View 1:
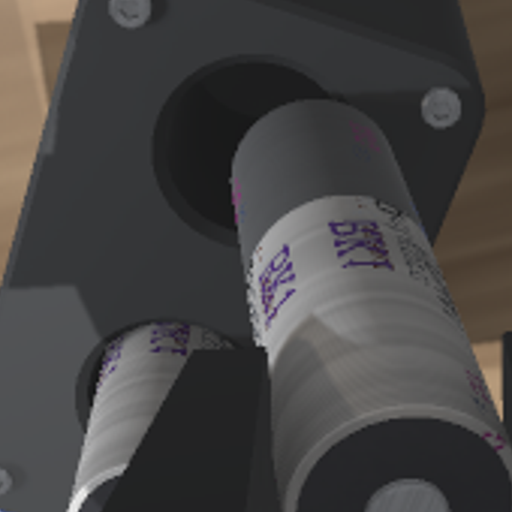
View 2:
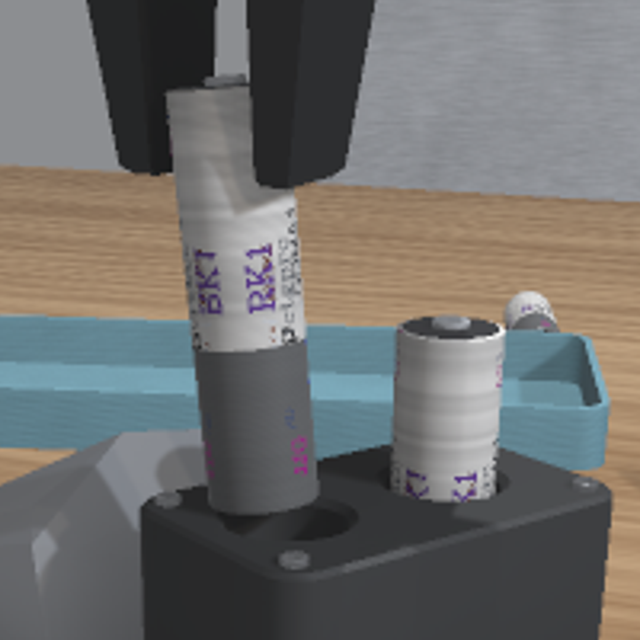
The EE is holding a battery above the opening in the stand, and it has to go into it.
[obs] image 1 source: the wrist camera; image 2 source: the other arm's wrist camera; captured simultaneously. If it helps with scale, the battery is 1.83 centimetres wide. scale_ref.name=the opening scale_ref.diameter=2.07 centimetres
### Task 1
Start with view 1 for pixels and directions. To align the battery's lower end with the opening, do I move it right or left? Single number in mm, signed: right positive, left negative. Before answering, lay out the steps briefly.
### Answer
Tip at (313, 176), opening at (257, 155)
Gap along the axis ≈ 1.0 mm
Pushed straight in, it lands at (313, 172)
Its miss has a component of 56.3 px right
Scale that way ≈ 9.0 px/mm
Offset = 56.3 / 9.0 = 6.3 mm
Answer: -6.3

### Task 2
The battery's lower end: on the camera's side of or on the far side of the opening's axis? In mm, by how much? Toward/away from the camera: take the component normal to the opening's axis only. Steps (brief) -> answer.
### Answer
View 1: tip at (313, 176), opening at (257, 155)
View 2: tip at (264, 500), opening at (287, 516)
Let g be the gap along the axis, d the offset away from view 1's camera, and s the offset to the right in view 1
s ≈ 6.3 mm
In view 1 it looks 1.8 mm out along the axis: 0.38 g + 0.92 d - 0.04 s = 1.8
In view 2 it looks 2.7 mm out along the axis: 0.94 g + 0.26 d + 0.2 s = 2.7
Solving: g = 1.0 mm, d = 1.8 mm
Answer: far side, 1.8 mm

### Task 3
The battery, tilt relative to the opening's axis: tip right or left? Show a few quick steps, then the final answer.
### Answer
Tip at (313, 176)
50 mm back along its center line: (377, 408)
If it were straight, that would be at (312, 415)
The difference has a component of 63.8 px right
At about 12.07 px/mm, that's 63.8 / 12.07 = 5.3 mm
Its tail end leans asin(5.3 / 50) = 6° that way, so its tip points left
Answer: left

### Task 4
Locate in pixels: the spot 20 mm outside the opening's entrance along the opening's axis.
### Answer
(251, 232)

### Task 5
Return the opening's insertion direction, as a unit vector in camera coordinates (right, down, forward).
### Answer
[-0.01, -0.48, 0.88]

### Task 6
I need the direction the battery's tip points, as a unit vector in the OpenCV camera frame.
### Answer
[-0.12, -0.47, 0.87]

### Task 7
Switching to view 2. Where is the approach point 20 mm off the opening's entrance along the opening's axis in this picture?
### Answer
(288, 396)

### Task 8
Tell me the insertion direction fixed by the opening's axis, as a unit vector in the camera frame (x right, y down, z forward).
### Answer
[-0.01, 0.91, 0.42]

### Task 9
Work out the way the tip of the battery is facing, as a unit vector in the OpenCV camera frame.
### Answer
[0.08, 0.93, 0.37]

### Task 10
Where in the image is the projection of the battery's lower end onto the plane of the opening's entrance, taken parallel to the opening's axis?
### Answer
(264, 506)

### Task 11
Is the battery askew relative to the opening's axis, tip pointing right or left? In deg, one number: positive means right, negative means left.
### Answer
5

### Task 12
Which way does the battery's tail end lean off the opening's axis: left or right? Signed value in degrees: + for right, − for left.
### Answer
-5
